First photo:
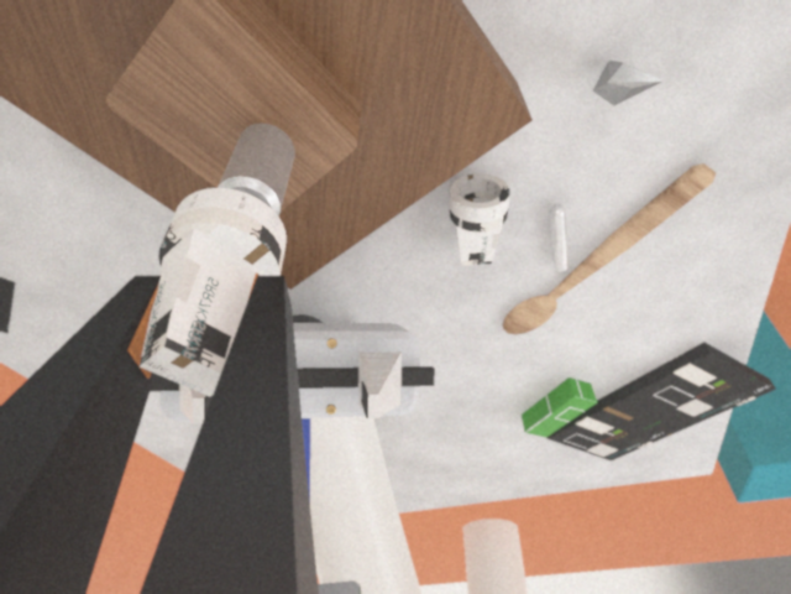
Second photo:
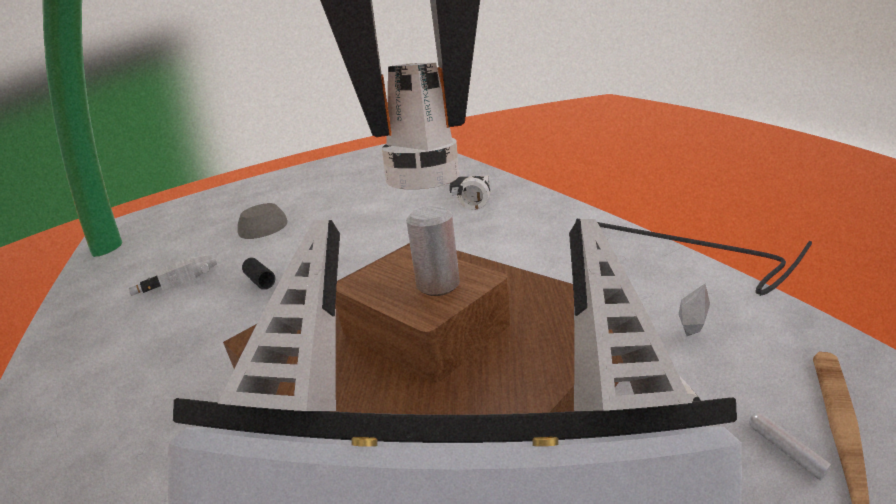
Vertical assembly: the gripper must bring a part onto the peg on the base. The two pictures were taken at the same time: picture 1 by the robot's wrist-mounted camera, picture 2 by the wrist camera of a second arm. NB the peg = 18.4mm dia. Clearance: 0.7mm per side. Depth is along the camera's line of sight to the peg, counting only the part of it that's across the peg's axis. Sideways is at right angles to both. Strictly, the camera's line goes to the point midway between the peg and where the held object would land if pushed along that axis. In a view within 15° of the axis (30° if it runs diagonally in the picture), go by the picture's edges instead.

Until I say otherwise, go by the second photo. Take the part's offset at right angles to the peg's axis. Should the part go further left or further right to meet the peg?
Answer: right
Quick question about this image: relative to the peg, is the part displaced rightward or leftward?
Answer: It's displaced leftward.
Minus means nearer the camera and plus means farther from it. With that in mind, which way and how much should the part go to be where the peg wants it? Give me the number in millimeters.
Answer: -2.1 mm
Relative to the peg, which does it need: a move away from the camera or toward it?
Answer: toward
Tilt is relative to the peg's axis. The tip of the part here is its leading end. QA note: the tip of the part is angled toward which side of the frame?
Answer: Left
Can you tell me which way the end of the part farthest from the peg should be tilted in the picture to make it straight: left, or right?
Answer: Left
